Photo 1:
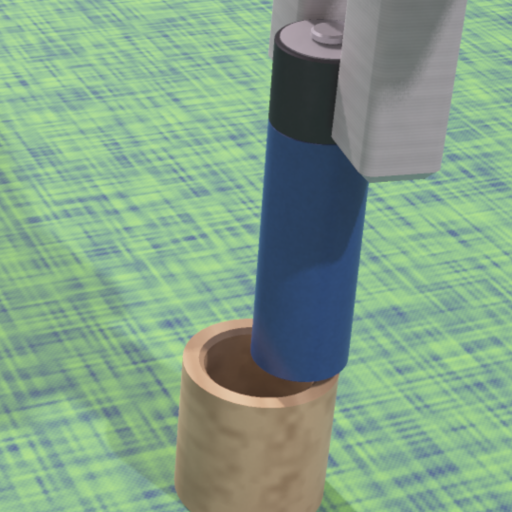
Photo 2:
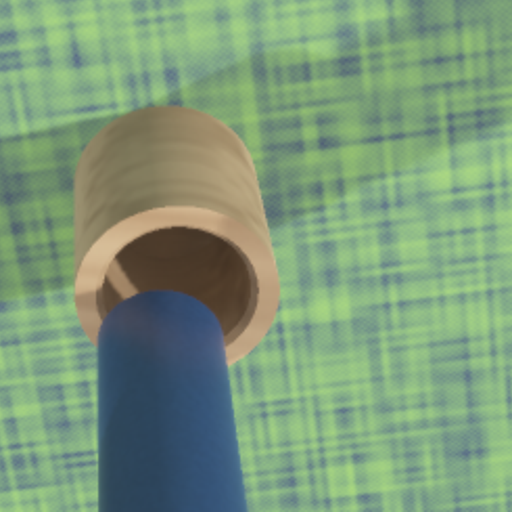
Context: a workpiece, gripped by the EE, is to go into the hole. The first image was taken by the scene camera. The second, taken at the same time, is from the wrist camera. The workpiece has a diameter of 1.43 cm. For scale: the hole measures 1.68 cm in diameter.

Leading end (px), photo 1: (299, 355)
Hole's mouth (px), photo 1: (261, 361)
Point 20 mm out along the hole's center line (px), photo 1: (272, 243)
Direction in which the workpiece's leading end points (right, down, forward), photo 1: [-0.03, 0.86, 0.51]
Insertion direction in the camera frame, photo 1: [-0.05, 0.87, 0.50]
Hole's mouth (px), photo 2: (177, 294)
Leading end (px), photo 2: (160, 342)
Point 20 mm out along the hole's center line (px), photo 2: (190, 413)
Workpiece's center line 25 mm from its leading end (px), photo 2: (171, 498)
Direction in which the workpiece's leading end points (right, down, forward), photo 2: [0.01, -0.36, 0.93]
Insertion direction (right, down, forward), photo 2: [0.00, -0.38, 0.93]
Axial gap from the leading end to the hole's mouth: 1.8 mm
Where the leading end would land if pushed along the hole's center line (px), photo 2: (159, 332)
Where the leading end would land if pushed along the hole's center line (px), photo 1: (298, 365)
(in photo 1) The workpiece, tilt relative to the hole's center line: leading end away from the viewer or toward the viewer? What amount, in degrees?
Away, 1°
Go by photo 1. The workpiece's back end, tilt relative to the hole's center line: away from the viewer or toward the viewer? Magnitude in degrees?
Toward, 1°
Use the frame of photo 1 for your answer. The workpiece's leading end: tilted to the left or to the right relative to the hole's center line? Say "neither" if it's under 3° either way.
neither
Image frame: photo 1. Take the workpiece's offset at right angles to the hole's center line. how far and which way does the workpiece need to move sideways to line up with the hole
5.4 mm left
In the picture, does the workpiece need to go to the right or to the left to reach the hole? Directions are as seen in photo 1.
It needs to go to the left.
